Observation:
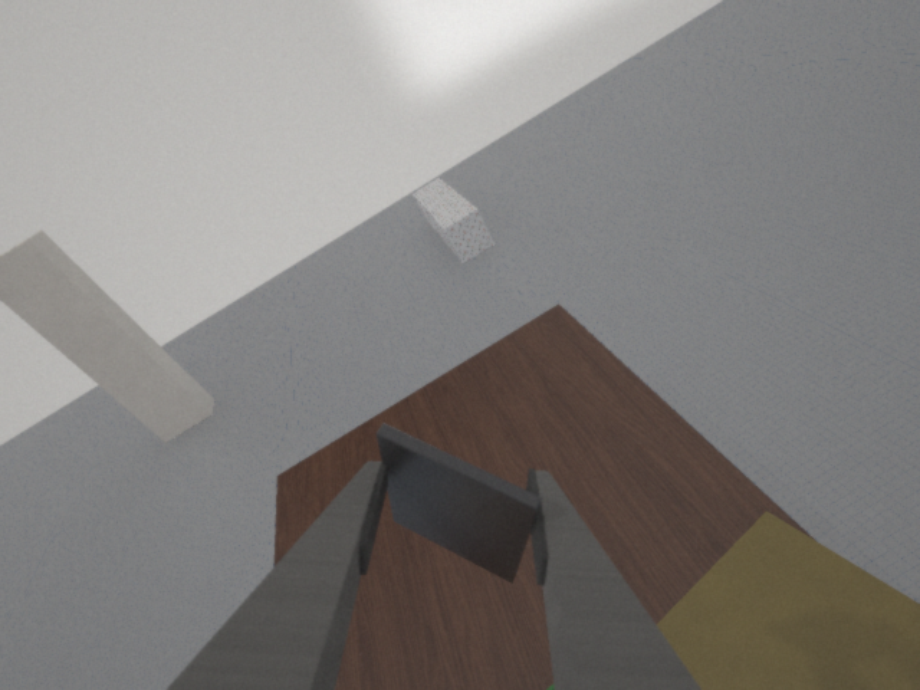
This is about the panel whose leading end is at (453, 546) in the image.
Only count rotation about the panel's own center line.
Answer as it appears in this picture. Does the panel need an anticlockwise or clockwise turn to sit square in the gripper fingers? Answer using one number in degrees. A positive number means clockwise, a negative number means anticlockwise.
-24

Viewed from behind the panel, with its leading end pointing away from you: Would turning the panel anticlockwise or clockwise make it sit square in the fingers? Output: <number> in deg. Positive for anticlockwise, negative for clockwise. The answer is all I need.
24

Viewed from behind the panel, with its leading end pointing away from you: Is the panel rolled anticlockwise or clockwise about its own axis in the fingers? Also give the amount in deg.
24° clockwise
